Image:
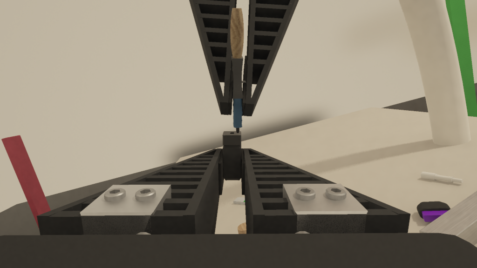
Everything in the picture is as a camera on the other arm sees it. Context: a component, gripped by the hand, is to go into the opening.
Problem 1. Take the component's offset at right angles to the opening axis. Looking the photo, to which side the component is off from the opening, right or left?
Right
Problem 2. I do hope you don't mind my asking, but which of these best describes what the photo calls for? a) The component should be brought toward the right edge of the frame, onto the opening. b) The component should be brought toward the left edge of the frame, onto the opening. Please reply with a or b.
b
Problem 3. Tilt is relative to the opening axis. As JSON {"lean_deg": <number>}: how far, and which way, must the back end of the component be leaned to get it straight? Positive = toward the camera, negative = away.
{"lean_deg": -16.1}
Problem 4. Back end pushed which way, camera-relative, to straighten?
Away from the camera.
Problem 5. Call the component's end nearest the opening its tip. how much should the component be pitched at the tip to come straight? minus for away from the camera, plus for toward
+16.1°
